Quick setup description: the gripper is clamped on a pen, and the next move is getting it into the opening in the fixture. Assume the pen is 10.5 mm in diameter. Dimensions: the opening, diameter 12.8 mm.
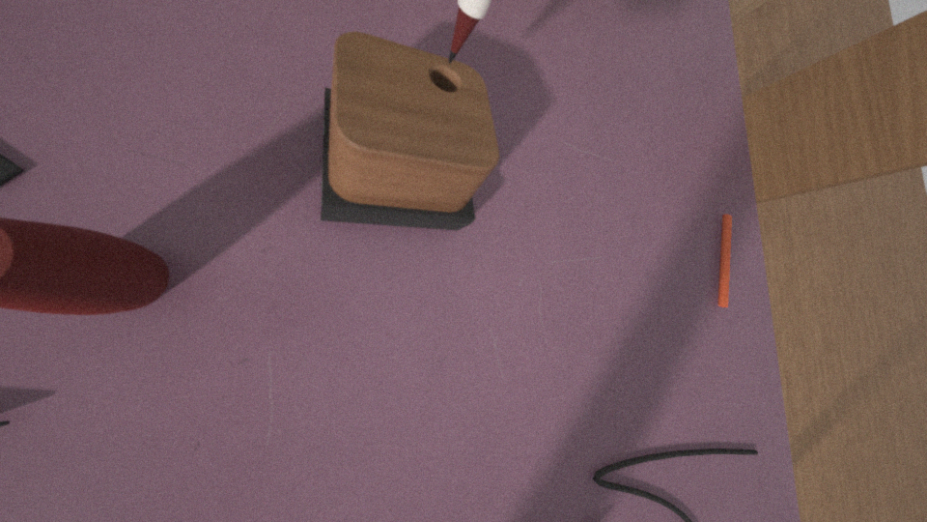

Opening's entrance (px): [445, 78]
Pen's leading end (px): [449, 62]
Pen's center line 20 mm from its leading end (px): [469, 13]
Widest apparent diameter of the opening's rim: 31 px
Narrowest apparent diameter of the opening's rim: 19 px
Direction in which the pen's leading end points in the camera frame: [-0.40, 0.38, 0.84]
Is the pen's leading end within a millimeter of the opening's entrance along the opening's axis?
No
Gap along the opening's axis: 8 mm
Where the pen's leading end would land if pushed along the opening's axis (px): [443, 78]
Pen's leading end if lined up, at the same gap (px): [451, 63]
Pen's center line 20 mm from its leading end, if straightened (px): [469, 13]
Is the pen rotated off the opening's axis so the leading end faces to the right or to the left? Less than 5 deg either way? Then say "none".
none
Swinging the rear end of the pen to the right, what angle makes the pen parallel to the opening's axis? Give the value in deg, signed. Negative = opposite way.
0
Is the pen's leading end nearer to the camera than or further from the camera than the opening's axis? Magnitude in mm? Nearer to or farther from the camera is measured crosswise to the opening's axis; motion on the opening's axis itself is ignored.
Nearer, 1 mm
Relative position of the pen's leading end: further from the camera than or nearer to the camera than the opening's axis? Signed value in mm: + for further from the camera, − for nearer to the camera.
-1
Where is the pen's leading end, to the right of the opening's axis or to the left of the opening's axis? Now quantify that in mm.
Left, 1 mm
